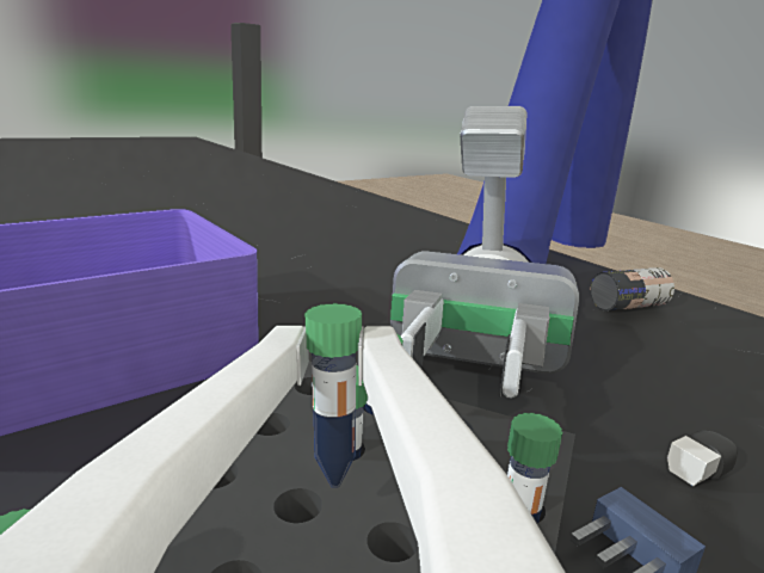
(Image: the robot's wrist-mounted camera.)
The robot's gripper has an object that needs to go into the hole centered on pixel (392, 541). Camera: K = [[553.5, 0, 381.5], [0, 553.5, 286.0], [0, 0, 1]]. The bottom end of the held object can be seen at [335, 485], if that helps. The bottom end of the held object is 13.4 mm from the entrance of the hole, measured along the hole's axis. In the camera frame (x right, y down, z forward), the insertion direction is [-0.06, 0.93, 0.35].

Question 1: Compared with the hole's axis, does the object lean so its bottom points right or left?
Right

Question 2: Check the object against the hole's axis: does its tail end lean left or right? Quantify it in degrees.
Left, 3 deg

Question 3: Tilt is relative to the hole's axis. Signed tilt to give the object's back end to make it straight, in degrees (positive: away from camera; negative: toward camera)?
-2°

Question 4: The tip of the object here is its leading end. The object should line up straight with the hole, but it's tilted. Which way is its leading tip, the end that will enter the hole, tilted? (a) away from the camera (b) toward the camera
b

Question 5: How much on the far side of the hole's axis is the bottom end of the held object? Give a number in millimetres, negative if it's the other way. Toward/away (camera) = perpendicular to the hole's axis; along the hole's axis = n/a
8

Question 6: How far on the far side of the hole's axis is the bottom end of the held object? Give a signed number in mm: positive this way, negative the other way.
8
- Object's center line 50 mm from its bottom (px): [333, 342]
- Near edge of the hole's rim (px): [392, 562]
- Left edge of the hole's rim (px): [366, 539]
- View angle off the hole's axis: 45 deg
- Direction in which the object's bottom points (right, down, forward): [-0.02, 0.95, 0.31]
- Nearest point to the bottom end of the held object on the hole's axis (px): [395, 507]
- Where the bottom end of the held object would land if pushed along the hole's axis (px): [334, 517]
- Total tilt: 4 deg
